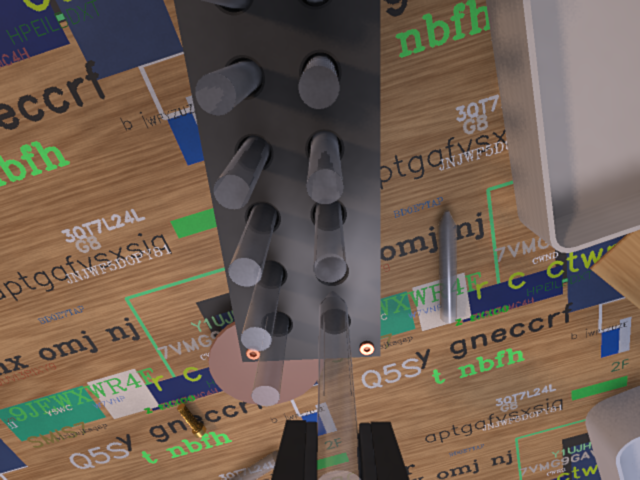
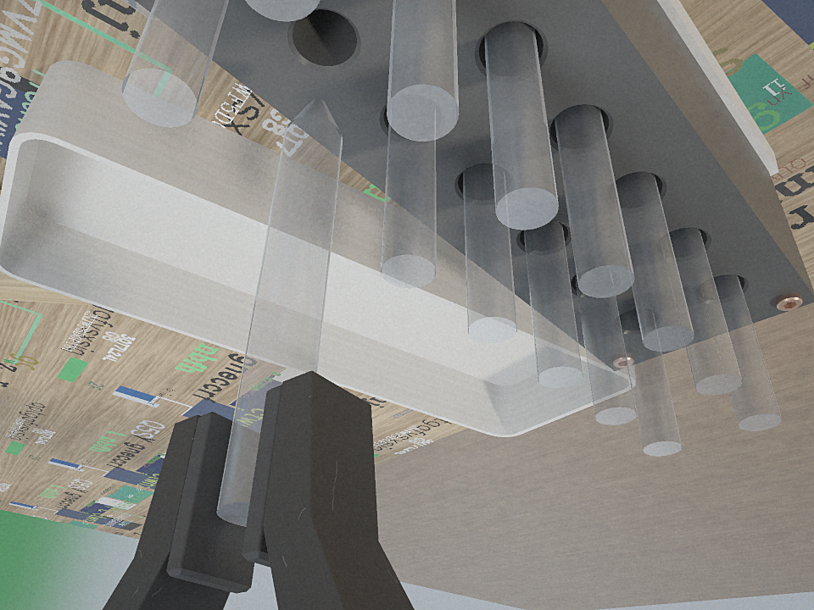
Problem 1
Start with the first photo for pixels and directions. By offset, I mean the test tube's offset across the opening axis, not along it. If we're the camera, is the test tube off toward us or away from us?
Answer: toward us
